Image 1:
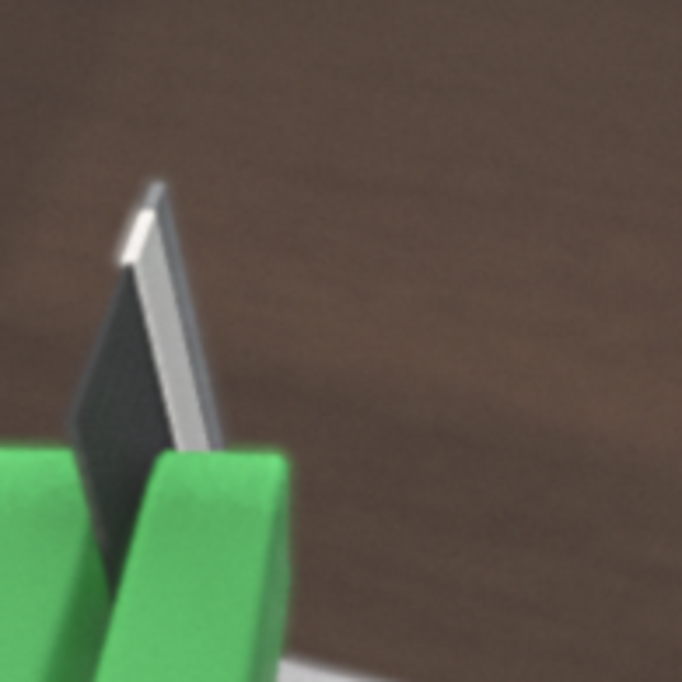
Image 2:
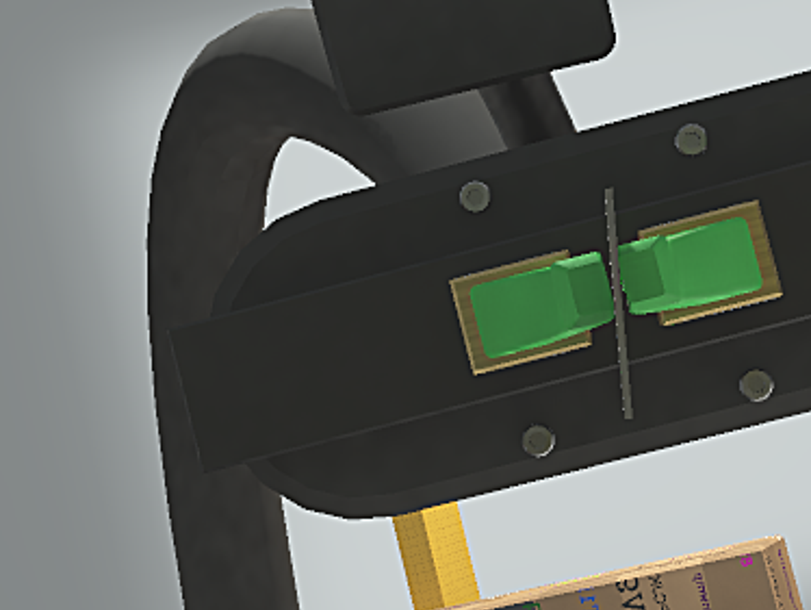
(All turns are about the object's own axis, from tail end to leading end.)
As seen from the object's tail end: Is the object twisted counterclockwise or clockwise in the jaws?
counterclockwise

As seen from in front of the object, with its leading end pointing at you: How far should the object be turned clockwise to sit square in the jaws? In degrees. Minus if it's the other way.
-10

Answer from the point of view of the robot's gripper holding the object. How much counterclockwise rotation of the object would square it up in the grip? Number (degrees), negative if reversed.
-10

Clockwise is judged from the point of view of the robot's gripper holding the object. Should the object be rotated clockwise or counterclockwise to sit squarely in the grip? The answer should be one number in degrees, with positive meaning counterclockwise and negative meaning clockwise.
-10

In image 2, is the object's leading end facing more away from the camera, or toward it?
toward
